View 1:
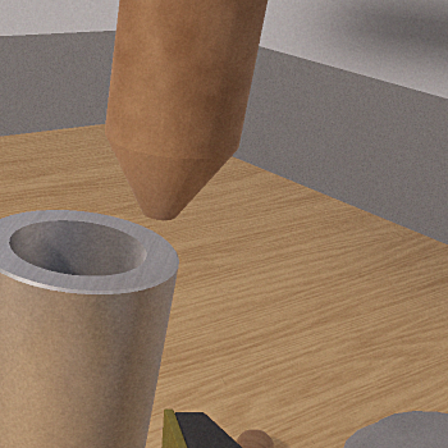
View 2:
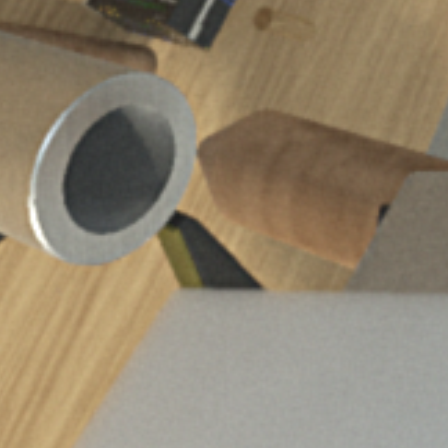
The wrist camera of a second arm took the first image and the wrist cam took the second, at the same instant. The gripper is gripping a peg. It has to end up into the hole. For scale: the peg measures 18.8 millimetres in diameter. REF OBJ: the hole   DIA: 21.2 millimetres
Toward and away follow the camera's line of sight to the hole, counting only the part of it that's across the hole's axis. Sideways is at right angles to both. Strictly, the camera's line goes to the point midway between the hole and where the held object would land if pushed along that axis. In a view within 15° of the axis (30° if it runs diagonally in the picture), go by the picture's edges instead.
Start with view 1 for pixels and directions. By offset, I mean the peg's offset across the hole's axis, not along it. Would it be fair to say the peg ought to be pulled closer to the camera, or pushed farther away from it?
pushed
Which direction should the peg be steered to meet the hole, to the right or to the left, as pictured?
It should be steered to the left.
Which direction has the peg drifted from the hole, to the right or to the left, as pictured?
It has drifted to the right.
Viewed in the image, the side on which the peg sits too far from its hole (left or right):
Right
